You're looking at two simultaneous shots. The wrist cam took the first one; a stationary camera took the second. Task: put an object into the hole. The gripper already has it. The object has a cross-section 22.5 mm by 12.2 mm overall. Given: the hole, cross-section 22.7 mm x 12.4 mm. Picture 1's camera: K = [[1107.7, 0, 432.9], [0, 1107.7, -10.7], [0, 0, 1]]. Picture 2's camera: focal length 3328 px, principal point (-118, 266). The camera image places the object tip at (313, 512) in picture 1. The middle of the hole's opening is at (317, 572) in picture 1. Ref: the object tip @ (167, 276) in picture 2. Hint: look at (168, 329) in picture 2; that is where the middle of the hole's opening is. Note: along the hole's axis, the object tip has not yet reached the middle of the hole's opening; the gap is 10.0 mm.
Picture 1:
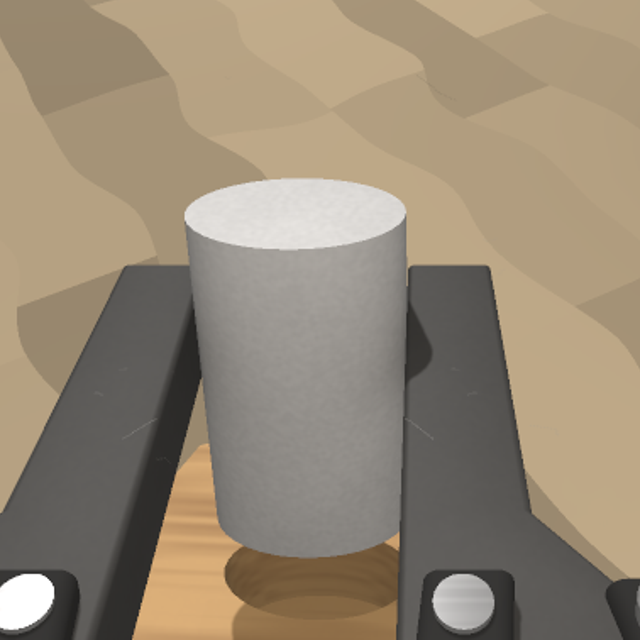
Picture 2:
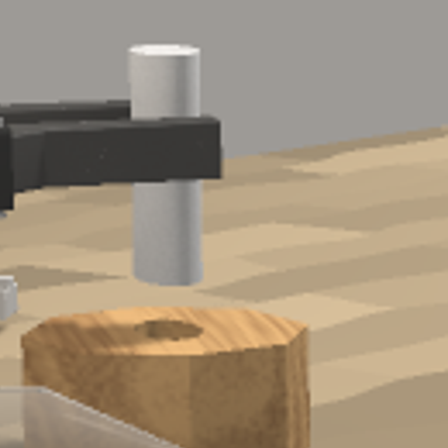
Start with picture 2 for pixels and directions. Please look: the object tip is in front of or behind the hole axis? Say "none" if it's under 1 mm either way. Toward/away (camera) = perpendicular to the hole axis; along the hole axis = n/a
none

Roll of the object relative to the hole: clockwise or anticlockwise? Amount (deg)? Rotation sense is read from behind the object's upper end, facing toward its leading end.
anticlockwise, 3.0°

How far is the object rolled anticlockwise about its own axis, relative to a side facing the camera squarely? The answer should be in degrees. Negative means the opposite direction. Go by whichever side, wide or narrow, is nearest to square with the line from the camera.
12.1
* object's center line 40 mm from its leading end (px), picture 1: (296, 229)
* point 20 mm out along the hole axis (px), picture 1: (310, 448)
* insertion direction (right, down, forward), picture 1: [0.00, 0.91, 0.41]
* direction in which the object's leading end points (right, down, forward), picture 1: [0.00, 0.91, 0.41]
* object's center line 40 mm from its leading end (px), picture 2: (164, 61)
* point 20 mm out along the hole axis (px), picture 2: (166, 223)
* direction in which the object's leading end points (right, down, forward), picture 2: [0.03, 0.99, 0.15]
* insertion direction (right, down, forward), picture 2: [0.03, 0.99, 0.15]
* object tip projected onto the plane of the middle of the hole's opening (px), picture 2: (168, 329)
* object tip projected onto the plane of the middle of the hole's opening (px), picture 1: (317, 571)

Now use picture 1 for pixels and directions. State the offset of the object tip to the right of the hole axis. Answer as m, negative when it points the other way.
0.0000

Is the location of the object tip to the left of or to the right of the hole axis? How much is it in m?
0.0000 m
